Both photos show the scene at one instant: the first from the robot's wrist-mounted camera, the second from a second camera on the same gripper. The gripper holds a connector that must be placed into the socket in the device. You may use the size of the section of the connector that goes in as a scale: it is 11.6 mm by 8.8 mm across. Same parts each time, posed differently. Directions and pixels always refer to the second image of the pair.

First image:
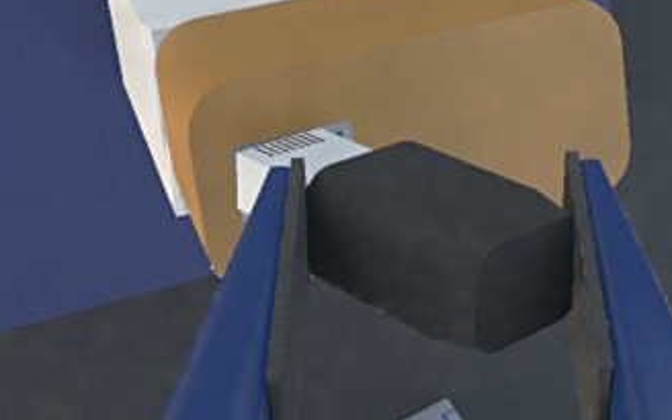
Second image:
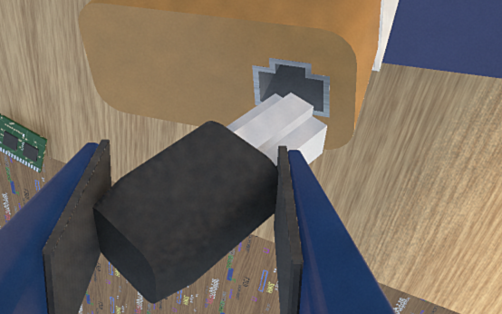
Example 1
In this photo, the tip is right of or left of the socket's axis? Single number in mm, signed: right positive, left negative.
4
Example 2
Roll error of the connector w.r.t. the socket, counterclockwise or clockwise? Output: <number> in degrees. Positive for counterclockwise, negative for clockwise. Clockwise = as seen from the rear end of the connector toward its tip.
-7
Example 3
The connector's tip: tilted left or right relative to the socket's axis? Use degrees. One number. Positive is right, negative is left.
23
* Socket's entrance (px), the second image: (290, 91)
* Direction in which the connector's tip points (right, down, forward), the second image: [0.70, -0.41, 0.59]

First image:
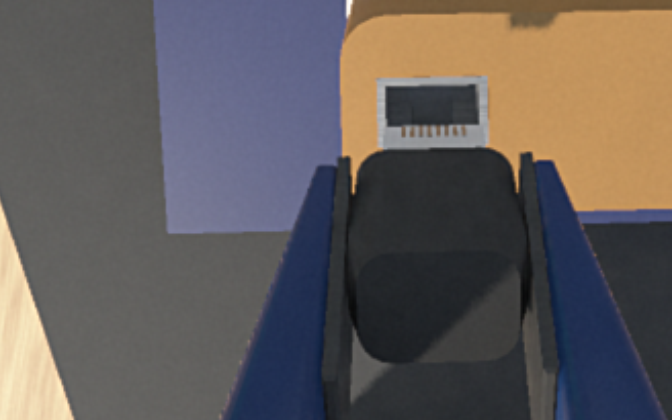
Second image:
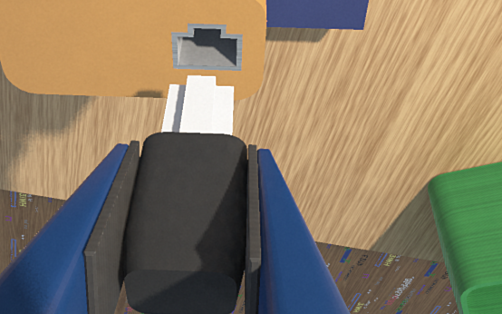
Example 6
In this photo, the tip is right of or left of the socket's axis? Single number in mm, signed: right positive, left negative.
0
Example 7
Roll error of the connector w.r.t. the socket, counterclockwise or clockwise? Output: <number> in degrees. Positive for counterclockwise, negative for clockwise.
0
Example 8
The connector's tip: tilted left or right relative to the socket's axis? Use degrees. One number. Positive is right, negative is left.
0
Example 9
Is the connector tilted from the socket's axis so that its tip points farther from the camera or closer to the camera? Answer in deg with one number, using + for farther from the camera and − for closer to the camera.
0
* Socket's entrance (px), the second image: (207, 51)
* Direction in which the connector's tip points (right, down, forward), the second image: [0.03, -0.60, 0.80]
